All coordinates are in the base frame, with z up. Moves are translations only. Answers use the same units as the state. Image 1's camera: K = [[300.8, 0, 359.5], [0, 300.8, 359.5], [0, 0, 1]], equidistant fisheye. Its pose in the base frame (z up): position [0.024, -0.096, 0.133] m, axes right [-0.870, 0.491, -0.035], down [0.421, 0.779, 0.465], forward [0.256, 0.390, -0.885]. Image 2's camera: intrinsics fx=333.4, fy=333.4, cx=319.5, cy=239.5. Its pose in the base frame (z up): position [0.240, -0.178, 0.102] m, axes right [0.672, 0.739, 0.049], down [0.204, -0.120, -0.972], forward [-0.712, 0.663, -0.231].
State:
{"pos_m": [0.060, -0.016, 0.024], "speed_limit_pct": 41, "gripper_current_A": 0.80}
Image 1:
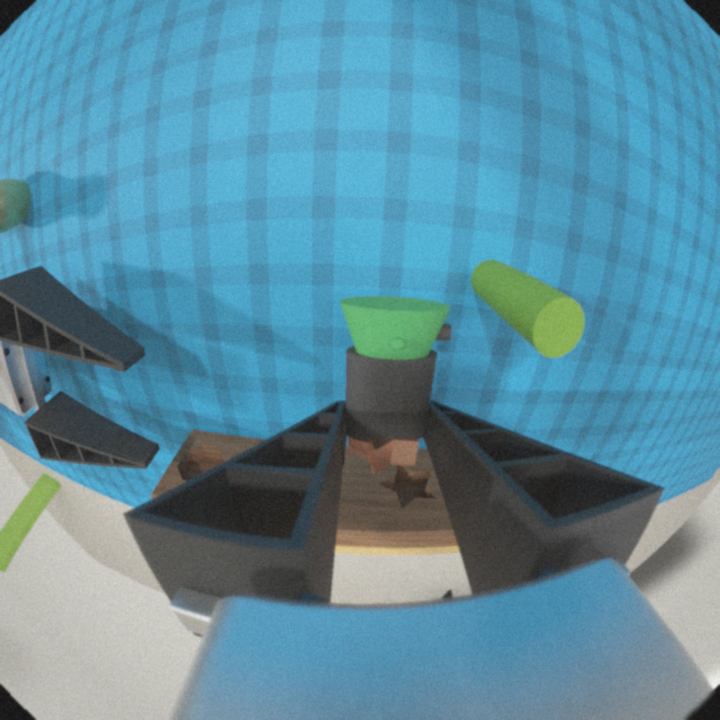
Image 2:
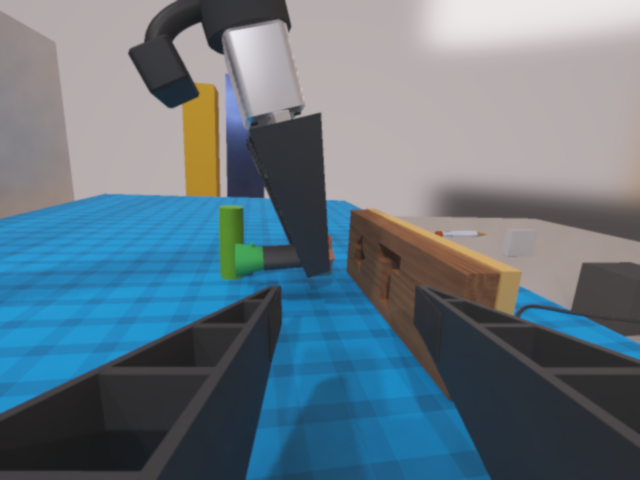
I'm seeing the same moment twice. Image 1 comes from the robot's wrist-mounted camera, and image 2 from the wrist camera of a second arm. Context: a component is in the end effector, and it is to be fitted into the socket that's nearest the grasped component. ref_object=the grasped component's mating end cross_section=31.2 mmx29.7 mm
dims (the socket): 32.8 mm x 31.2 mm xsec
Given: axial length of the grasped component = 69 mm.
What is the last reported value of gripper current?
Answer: 0.80 A
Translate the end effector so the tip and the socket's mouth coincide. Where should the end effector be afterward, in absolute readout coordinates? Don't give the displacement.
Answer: [0.060, 0.017, 0.020]
